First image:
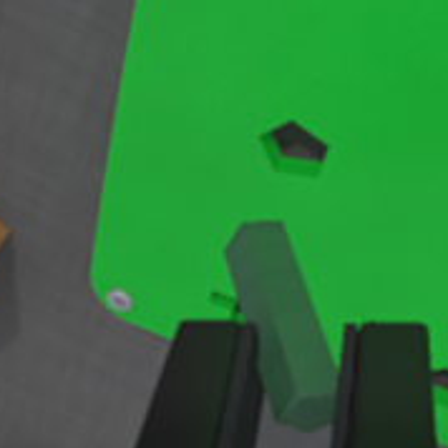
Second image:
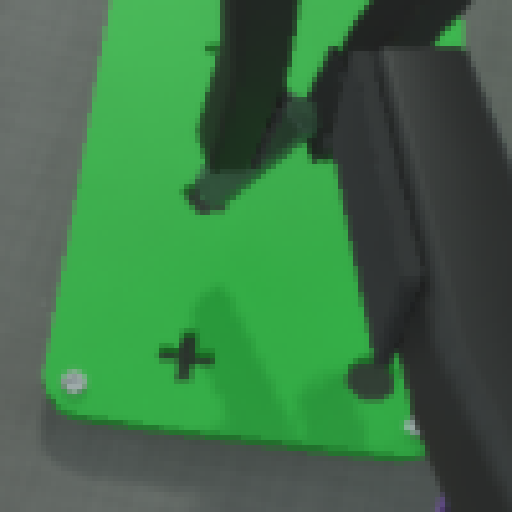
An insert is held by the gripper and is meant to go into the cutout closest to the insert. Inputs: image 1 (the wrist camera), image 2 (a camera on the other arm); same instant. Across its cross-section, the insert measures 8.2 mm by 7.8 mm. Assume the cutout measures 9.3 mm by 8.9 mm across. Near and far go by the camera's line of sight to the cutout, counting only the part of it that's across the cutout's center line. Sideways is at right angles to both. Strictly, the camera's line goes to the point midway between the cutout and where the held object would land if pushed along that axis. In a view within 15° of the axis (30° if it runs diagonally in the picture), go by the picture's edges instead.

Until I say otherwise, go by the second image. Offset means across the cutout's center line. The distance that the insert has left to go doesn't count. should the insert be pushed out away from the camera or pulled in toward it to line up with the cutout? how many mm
pushed out away from the camera, 5.5 mm
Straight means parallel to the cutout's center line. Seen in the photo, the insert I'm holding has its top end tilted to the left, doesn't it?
No
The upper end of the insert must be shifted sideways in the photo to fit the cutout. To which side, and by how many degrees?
Left, 30°
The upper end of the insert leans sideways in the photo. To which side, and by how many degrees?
Right, 30°
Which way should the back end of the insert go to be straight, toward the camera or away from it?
Toward the camera, by 9°.
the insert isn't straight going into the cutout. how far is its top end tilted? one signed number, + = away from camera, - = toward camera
+9°
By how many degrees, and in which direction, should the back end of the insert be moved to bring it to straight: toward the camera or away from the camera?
9°, toward the camera
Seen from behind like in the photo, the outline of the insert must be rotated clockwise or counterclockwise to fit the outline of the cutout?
clockwise
